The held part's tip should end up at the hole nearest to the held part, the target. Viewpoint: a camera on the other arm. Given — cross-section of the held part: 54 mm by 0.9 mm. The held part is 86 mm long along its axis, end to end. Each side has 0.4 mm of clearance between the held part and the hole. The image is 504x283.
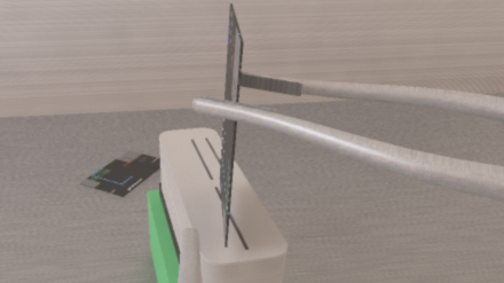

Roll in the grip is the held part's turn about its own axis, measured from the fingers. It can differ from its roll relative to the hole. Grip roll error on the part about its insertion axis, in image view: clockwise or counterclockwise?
counterclockwise
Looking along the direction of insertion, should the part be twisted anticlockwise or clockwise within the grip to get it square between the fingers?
clockwise
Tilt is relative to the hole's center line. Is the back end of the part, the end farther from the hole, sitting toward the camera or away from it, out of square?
Toward the camera
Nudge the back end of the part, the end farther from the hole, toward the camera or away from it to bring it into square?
Away from it
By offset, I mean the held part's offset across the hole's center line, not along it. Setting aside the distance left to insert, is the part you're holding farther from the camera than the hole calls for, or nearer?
Nearer
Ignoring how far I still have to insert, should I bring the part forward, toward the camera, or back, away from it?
I should bring it back.
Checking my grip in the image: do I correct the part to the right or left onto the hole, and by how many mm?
Right, 3.5 mm
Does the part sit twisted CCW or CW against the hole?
It sits twisted 12.4° CW.
